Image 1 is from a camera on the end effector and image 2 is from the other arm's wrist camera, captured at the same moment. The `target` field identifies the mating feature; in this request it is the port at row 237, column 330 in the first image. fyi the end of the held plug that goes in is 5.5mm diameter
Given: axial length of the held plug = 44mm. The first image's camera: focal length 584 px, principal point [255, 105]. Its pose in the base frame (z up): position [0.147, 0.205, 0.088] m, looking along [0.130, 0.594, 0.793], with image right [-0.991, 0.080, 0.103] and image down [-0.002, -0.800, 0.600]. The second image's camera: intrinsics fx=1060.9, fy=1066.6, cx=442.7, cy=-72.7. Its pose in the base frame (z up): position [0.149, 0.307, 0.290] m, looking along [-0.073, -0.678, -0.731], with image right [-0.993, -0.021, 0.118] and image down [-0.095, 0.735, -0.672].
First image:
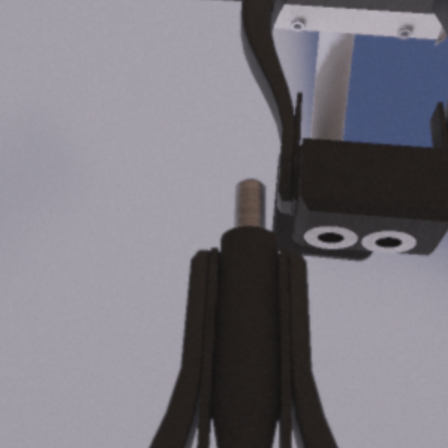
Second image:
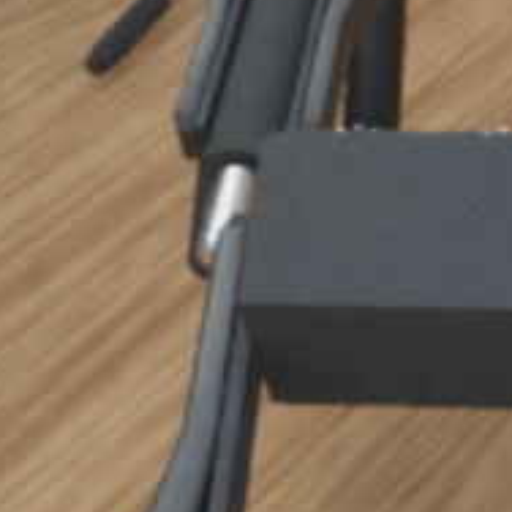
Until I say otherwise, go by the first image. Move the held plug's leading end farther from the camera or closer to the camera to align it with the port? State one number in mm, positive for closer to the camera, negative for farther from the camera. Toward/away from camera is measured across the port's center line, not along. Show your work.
Tip at [250, 184], port at [330, 237]
Gap along the axis ≈ 2.6 mm
Pushed straight in, it lands at [251, 171]
Its miss has a component of 61.2 px closer to the camera
Scale that way ≈ 2.3 px/mm
Offset = 61.2 / 2.3 = 26.6 mm
Answer: -26.6
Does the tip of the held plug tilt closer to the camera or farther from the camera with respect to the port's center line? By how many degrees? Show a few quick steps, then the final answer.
Tip at [250, 184]
30 mm back along its center line: [246, 359]
If it were straight, that would be at [233, 363]
The difference has a component of 4.2 px closer to the camera
At about 1.7 px/mm, that's 4.2 / 1.7 = 2.5 mm
Its back end leans asin(2.5 / 30) = 5° that way, so its tip points farther from the camera
Answer: 5 degrees farther
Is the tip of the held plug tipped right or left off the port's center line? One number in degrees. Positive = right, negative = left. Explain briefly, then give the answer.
Tip at [250, 184]
30 mm back along its center line: [246, 359]
If it were straight, that would be at [233, 363]
The difference has a component of 14.0 px right
At about 6.84 px/mm, that's 14.0 / 6.84 = 2.0 mm
Its back end leans asin(2.0 / 30) = 4° that way, so its tip points left
Answer: -4
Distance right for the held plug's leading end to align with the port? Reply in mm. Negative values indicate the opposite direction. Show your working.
Tip at [250, 184], port at [330, 237]
Gap along the axis ≈ 2.6 mm
Pushed straight in, it lands at [251, 171]
Its miss has a component of 81.1 px left
Scale that way ≈ 5.07 px/mm
Offset = 81.1 / 5.07 = 16.0 mm
Answer: +16.0
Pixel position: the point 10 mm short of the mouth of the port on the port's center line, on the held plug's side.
[330, 283]
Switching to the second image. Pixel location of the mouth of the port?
[363, 162]
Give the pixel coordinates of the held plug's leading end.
[219, 261]
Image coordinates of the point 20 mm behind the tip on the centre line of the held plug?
[258, 112]
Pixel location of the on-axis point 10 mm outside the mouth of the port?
[370, 68]
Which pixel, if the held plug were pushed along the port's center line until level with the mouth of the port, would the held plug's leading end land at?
[215, 284]
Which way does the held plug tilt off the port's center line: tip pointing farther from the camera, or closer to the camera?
Closer
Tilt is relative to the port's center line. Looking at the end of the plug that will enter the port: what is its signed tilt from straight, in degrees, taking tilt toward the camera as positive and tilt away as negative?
4°
